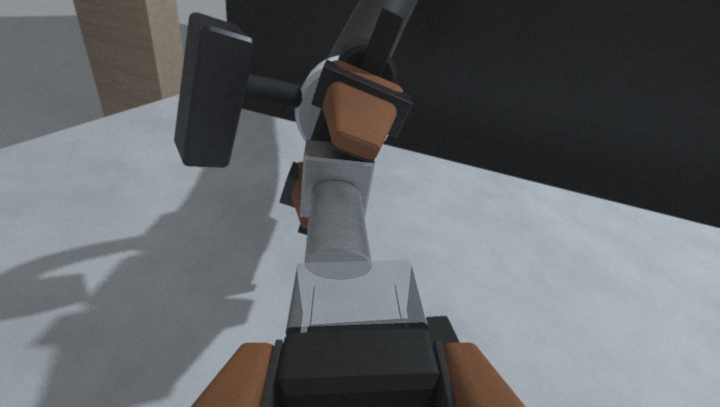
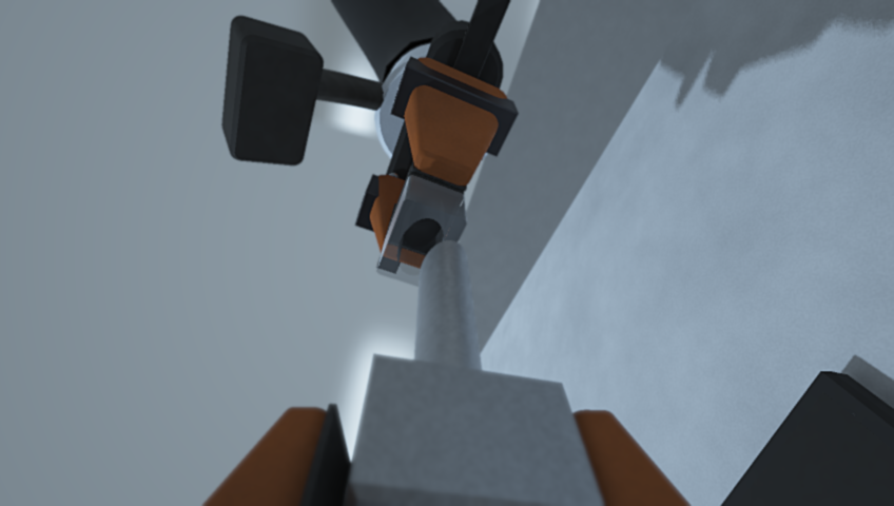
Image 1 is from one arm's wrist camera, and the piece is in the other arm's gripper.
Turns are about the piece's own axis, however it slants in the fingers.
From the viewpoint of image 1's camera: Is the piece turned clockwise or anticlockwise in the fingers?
anticlockwise
